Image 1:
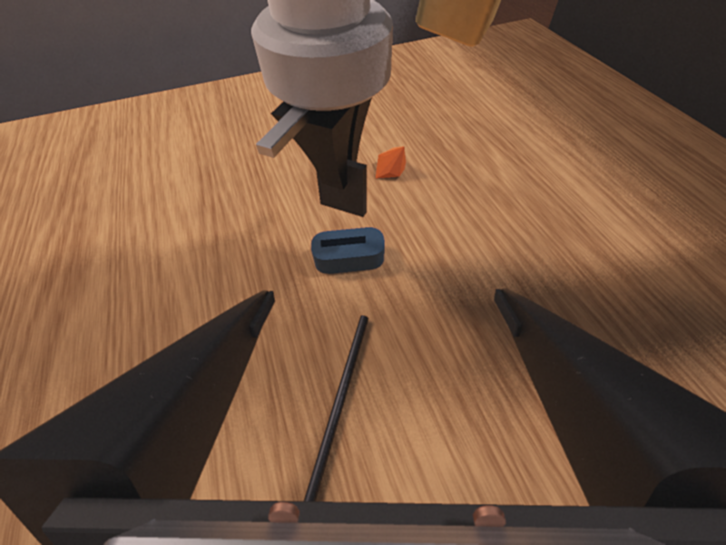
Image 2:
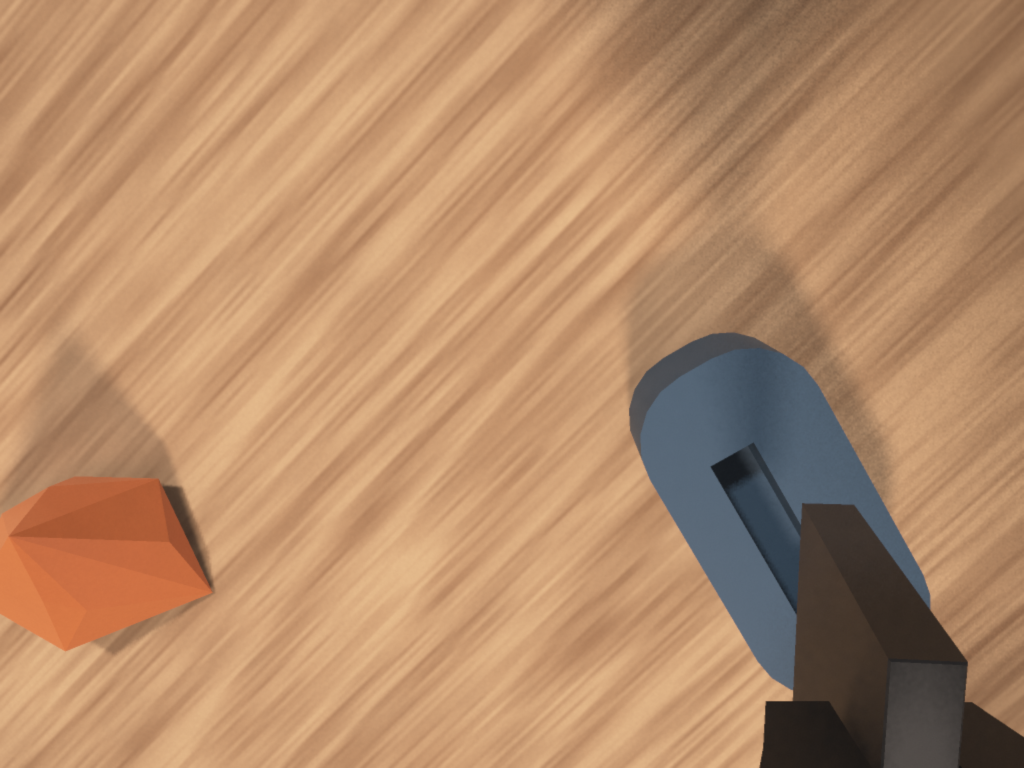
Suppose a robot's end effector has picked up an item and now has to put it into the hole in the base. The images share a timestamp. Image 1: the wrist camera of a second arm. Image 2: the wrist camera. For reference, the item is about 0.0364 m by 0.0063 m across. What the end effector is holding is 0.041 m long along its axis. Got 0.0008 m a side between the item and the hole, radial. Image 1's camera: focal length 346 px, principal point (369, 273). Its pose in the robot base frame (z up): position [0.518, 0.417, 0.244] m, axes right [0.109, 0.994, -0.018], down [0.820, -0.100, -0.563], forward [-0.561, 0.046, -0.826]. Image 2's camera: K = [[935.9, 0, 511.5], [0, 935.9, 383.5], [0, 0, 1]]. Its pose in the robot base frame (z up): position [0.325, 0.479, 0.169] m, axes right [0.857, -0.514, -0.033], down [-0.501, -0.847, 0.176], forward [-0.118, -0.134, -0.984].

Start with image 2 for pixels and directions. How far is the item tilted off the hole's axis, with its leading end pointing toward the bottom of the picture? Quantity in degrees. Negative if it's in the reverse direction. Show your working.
Leading end at (820, 639)
20 mm back along its center line: (856, 723)
If it were straight, that would be at (874, 721)
The difference has a component of 2.6 px toward the bottom of the picture
At about 8.59 px/mm, that's 2.6 / 8.59 = 0.3 mm
Its rear end leans asin(0.3 / 20) = 1° that way, so its leading end points toward the top of the picture
Final answer: -1
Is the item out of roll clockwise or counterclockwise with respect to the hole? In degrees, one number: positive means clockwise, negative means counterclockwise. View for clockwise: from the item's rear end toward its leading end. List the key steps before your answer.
Across its leading end, its midline runs from (795, 637) to (845, 640)
Matched to the hole, that would run from (798, 649) to (843, 628)
So it's rolled about 30° clockwise
Final answer: 30
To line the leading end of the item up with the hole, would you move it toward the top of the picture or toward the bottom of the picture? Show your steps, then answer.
Leading end at (820, 639), hole at (787, 551)
Gap along the axis ≈ 34.3 mm
Pushed straight in, it lands at (759, 546)
Its miss has a component of 4.5 px toward the top of the picture
Scale that way ≈ 5.81 px/mm
Offset = 4.5 / 5.81 = 0.8 mm
Final answer: Down
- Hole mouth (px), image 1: (343, 241)
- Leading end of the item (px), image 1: (343, 208)
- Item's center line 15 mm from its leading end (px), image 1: (342, 192)
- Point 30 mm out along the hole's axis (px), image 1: (340, 216)
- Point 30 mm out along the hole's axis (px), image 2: (845, 630)
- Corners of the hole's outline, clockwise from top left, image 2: (710, 466), (753, 442), (863, 633), (820, 656)
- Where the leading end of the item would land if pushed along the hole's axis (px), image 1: (346, 237)
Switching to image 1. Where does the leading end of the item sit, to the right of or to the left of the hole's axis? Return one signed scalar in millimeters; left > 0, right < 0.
-3.1
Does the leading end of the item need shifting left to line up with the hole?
Yes
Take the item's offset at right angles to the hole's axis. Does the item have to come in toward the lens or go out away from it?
in
